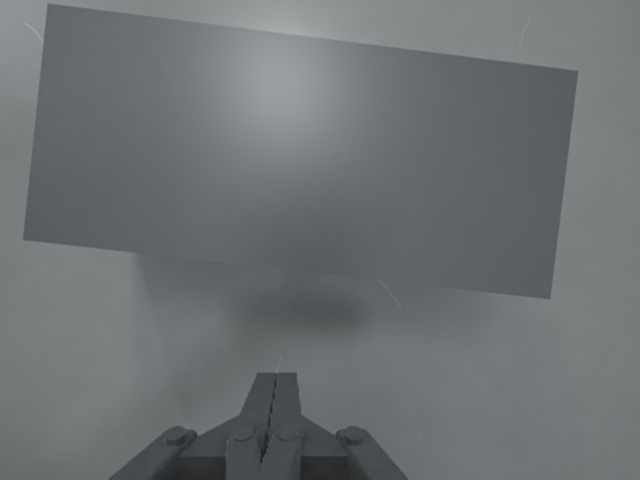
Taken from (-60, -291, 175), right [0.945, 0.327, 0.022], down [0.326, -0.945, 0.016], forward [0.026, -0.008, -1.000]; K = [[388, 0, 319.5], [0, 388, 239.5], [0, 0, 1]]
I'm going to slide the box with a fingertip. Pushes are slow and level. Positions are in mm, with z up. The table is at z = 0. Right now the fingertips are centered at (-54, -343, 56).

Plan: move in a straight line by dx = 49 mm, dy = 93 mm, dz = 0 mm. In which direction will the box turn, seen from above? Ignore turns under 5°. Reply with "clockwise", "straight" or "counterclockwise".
counterclockwise

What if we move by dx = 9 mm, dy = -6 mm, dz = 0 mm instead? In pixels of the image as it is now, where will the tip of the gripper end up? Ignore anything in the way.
(297, 428)

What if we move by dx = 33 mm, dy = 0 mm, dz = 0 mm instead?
(378, 434)
